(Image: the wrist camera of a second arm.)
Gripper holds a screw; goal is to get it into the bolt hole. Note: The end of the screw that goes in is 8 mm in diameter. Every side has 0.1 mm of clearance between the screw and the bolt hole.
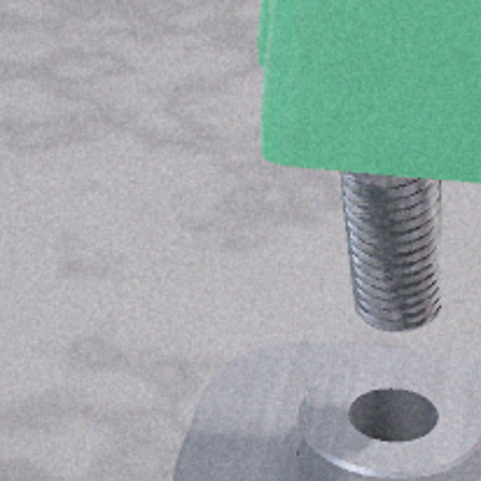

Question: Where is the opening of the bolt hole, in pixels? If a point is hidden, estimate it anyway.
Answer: [393, 414]
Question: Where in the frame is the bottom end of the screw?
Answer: [399, 300]
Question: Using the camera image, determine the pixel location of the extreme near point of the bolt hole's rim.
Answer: [391, 442]
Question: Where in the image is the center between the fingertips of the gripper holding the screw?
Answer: [389, 102]
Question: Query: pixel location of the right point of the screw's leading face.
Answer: [444, 300]
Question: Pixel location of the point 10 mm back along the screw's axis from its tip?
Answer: [393, 219]
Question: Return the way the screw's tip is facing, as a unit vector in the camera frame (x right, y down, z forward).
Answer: [0.06, 0.61, 0.79]
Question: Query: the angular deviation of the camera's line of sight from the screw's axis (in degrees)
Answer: 41°
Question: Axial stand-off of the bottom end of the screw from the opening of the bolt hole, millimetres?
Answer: 12.3 mm
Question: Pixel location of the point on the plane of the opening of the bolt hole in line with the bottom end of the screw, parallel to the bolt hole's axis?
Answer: [393, 414]
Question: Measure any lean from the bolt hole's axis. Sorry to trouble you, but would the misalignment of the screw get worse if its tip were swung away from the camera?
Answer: Yes
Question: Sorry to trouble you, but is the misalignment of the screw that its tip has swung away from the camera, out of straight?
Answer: Yes
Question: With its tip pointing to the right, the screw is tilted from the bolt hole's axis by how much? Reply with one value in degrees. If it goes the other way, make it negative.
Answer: 5
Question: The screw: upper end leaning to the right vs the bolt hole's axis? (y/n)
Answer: no
